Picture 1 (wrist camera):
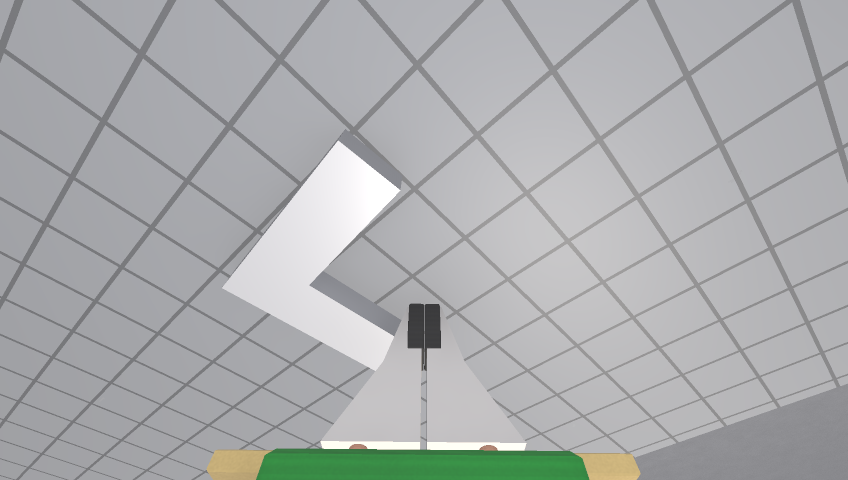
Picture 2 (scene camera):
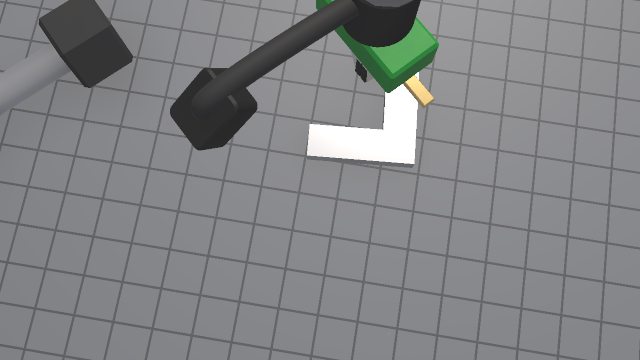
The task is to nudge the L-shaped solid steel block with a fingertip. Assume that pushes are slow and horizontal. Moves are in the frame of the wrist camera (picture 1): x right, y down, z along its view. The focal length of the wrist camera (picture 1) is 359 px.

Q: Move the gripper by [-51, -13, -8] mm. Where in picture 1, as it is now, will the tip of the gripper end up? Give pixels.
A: [299, 287]

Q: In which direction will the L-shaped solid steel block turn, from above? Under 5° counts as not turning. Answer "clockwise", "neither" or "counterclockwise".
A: clockwise

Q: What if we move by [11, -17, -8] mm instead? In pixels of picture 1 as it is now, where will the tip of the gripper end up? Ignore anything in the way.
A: [451, 276]
